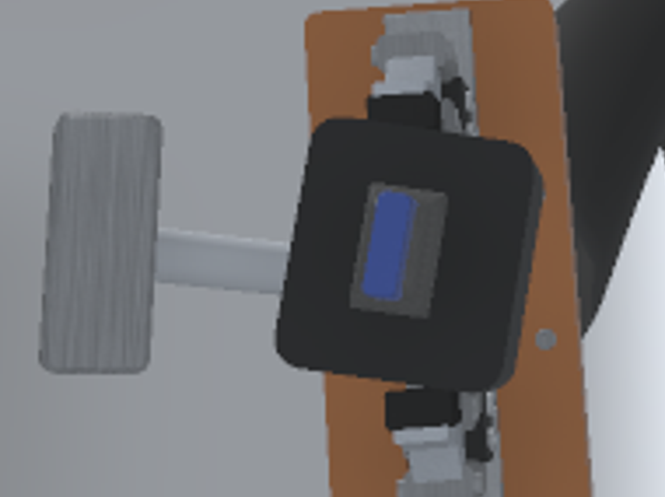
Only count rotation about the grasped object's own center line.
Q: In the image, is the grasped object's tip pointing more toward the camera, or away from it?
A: Toward

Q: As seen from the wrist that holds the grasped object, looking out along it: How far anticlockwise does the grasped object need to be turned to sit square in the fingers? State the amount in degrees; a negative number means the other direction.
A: -13

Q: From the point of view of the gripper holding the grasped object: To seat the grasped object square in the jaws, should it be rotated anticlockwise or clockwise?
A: Clockwise

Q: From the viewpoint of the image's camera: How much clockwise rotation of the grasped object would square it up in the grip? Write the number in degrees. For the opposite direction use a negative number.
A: -13
